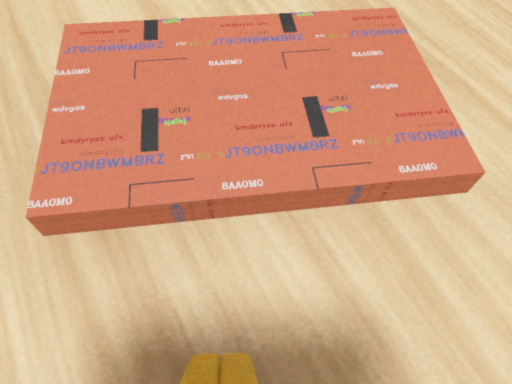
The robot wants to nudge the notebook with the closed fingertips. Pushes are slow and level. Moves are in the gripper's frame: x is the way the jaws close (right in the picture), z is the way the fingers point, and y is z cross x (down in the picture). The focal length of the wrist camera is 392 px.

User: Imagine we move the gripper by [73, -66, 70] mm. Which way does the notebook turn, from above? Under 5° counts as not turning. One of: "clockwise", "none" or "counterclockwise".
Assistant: counterclockwise

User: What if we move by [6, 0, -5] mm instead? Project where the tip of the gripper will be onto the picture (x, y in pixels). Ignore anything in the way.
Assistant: [246, 374]

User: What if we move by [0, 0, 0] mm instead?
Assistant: [219, 361]
